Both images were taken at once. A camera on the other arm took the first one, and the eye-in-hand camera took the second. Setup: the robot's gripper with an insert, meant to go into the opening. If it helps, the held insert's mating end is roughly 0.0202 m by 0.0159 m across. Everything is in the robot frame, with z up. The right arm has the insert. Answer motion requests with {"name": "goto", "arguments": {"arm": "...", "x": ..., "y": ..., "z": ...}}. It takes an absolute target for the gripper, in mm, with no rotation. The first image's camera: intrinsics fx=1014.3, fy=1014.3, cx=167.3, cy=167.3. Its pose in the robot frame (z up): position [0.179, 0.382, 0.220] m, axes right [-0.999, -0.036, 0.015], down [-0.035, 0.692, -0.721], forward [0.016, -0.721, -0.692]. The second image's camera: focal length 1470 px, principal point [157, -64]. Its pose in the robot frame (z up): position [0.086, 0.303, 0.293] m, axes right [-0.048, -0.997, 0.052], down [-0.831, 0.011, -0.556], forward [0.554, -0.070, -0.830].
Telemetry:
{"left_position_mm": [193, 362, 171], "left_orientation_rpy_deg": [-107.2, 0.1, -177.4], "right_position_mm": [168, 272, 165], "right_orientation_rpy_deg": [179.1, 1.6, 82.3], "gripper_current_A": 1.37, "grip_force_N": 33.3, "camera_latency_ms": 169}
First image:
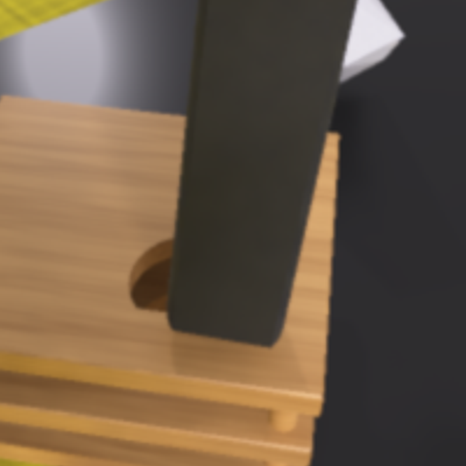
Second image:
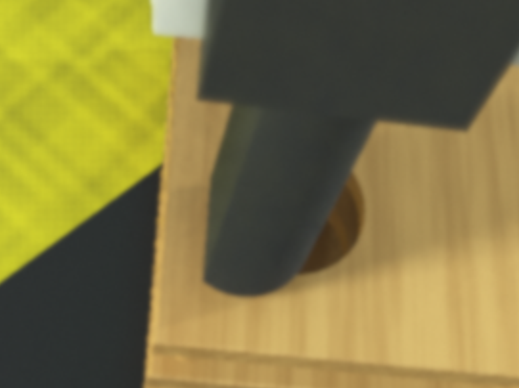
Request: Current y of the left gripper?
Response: 362
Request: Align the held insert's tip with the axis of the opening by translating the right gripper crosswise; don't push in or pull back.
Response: {"name": "goto", "arguments": {"arm": "right", "x": 173, "y": 264, "z": 165}}
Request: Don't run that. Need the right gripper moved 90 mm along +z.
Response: {"name": "goto", "arguments": {"arm": "right", "x": 168, "y": 272, "z": 255}}
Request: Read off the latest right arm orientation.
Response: [179.1, 1.6, 82.3]
